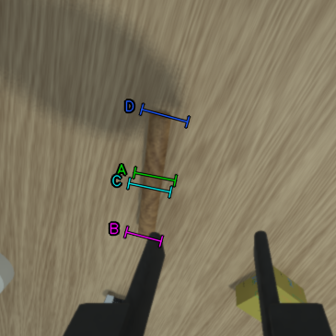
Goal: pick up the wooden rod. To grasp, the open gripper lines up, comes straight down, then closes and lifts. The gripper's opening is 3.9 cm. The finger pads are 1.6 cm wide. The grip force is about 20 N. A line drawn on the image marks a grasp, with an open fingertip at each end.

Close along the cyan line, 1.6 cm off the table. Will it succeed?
No.
